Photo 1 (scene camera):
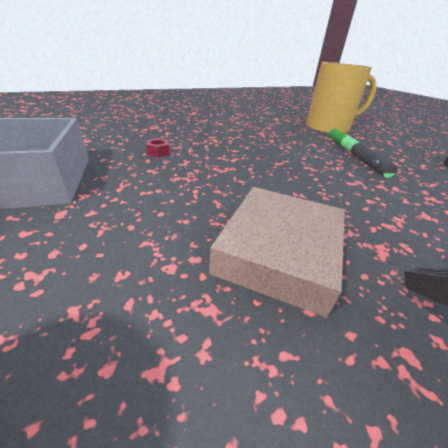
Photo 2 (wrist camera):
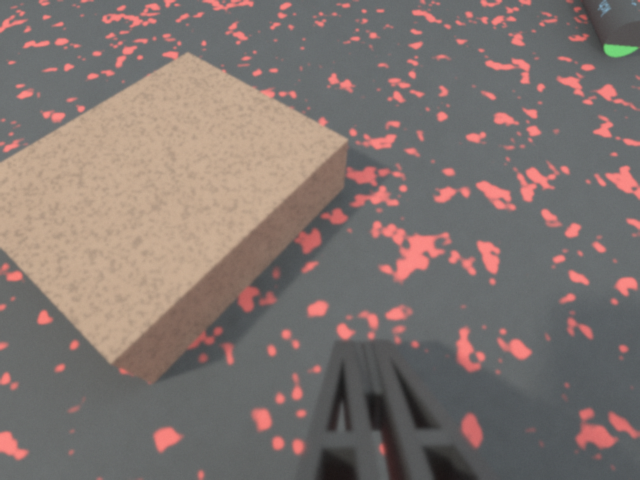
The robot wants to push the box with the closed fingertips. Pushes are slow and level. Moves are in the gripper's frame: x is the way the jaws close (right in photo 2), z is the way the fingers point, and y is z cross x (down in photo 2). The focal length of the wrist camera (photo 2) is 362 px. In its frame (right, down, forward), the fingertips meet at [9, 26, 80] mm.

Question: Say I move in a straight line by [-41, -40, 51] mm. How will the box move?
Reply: It slides, and turns counterclockwise by about 25° (seen from above).
